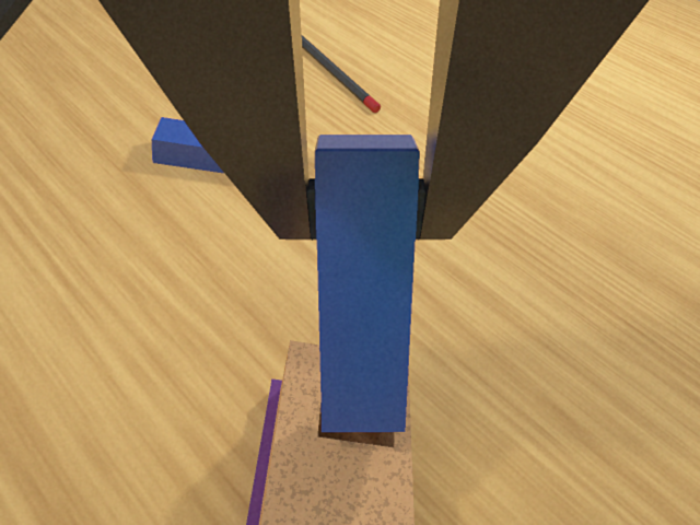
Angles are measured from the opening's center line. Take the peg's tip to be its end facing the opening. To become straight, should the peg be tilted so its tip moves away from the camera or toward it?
It should be tilted so its tip moves away from the camera.
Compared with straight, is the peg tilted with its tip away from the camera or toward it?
It's tilted with its tip toward the camera.
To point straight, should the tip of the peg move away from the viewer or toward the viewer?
away
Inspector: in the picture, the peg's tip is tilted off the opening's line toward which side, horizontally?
Right
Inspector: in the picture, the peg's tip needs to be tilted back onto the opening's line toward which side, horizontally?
Left
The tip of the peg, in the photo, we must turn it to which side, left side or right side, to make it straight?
left
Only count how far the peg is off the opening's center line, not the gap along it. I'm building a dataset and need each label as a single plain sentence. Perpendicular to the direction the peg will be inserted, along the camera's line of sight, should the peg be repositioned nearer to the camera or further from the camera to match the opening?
It should be repositioned further from the camera.
